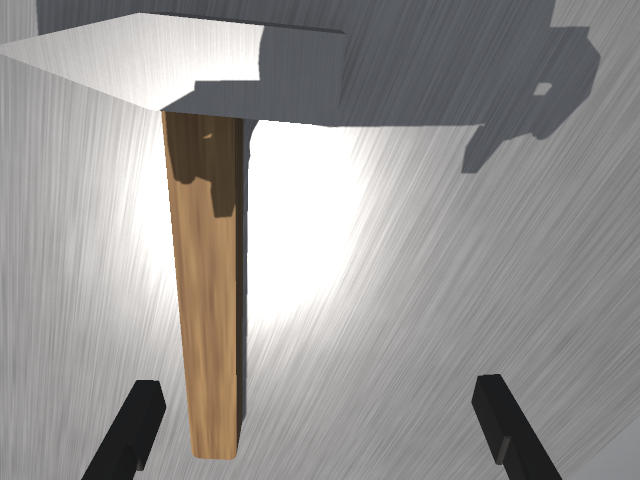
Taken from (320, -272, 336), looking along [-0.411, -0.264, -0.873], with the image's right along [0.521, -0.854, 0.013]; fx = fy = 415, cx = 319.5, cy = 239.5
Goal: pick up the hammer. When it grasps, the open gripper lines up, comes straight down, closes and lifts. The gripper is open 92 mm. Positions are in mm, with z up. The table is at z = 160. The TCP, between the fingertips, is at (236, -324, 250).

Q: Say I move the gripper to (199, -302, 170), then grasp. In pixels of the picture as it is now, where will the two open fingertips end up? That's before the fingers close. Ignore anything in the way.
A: (144, 288) and (333, 285)

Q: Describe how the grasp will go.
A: It swings in the fingers, since they grip too far from its center of mass.

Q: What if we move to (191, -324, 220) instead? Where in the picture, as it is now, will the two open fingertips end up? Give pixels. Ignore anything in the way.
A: (147, 398) and (373, 394)
